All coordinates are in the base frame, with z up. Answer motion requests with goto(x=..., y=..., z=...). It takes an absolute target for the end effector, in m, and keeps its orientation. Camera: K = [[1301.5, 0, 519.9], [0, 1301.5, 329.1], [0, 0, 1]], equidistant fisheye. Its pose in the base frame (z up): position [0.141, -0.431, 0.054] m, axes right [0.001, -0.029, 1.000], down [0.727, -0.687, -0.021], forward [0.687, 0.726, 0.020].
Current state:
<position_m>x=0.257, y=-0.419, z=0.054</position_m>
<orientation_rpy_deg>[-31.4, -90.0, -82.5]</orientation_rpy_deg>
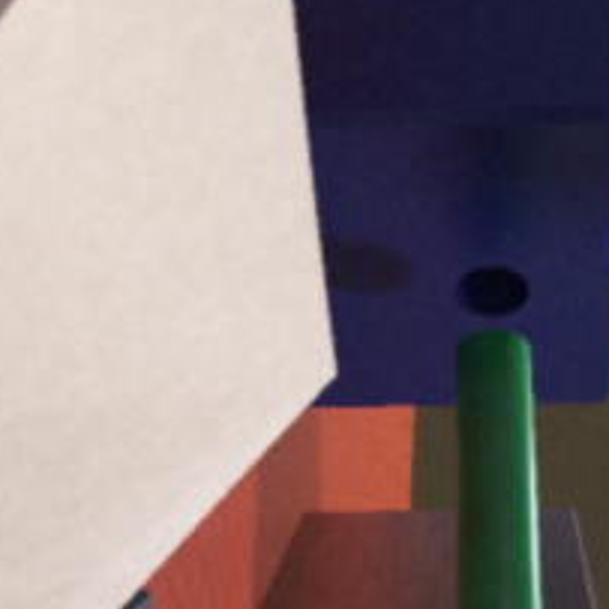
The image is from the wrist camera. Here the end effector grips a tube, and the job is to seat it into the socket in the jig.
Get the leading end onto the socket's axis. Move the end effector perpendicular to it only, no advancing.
goto(x=0.257, y=-0.419, z=0.054)

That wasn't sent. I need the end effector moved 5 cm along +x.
goto(x=0.307, y=-0.419, z=0.054)
